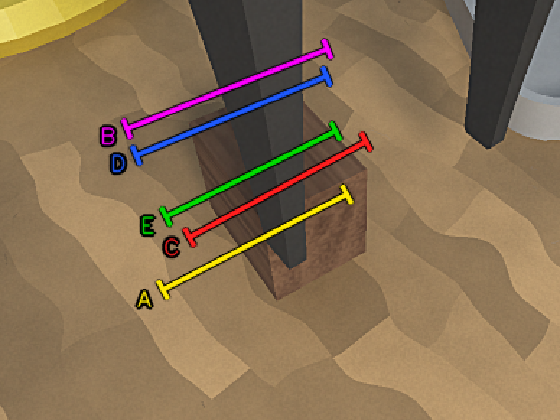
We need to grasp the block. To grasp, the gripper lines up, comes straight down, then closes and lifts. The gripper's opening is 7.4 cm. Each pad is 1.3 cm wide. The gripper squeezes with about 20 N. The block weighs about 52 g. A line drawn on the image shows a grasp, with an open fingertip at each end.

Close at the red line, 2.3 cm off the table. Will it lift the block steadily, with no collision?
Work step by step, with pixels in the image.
Open fingertips: (189, 237) and (366, 141)
Way in: clear.
The fingers overlap it by 2.1 cm from their tips.
Width at the pads: 3.8 cm
Once gripped, the pads press on it head-on.
Weight: about 52 g
Center of mass: (281, 189), 0.1 cm horizontally from the middle of where it's gripped
The pads can hold that.
Answer: Yes.
